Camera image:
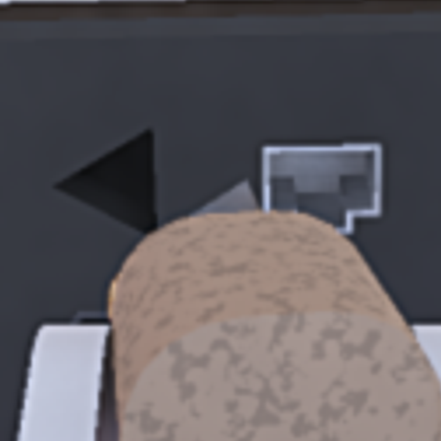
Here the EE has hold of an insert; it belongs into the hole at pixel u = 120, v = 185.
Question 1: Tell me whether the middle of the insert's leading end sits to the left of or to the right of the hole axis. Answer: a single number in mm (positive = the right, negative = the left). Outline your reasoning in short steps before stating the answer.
Leading end at (209, 232), hole at (120, 185)
Gap along the axis ≈ 23.5 mm
Pushed straight in, it lands at (216, 167)
Its miss has a component of 89.4 px to the right
Scale that way ≈ 8.66 px/mm
Offset = 89.4 / 8.66 = 10.3 mm
Final answer: 10.3
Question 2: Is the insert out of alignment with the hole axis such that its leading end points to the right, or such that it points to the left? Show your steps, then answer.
Leading end at (209, 232)
30 mm back along its center line: (246, 342)
If it were straight, that would be at (195, 355)
The difference has a component of 46.9 px to the right
At about 12.89 px/mm, that's 46.9 / 12.89 = 3.6 mm
Its rear end leans asin(3.6 / 30) = 7° that way, so its leading end points to the left
Final answer: Left
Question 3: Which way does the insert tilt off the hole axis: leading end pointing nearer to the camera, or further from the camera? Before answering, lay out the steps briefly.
Leading end at (209, 232)
30 mm back along its center line: (246, 342)
If it were straight, that would be at (195, 355)
The difference has a component of 22.4 px nearer to the camera
At about 11.97 px/mm, that's 22.4 / 11.97 = 1.9 mm
Its rear end leans asin(1.9 / 30) = 4° that way, so its leading end points further from the camera
Final answer: Further
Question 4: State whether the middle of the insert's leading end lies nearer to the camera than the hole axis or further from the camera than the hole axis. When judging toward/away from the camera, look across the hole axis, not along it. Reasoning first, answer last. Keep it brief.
Leading end at (209, 232), hole at (120, 185)
Gap along the axis ≈ 23.5 mm
Pushed straight in, it lands at (216, 167)
Its miss has a component of 38.7 px nearer to the camera
Scale that way ≈ 8.28 px/mm
Offset = 38.7 / 8.28 = 4.7 mm
Final answer: Nearer
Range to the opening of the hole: 15.7 cm
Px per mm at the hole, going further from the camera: 8.2
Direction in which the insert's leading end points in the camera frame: [-0.13, -0.25, 0.96]
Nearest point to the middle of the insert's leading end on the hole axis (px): (97, 252)
